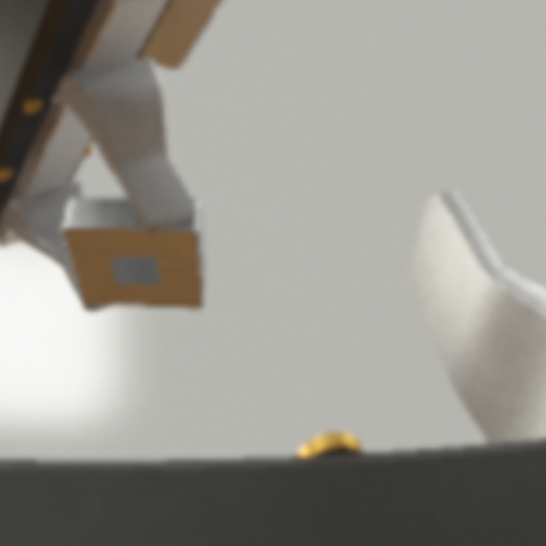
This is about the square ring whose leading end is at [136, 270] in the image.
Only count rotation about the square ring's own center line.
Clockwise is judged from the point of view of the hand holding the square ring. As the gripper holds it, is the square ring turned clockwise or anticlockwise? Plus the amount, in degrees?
Clockwise, 28°
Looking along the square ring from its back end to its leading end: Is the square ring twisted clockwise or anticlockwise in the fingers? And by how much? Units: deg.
Clockwise, 28°
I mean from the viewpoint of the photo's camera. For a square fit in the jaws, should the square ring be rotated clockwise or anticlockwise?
Clockwise
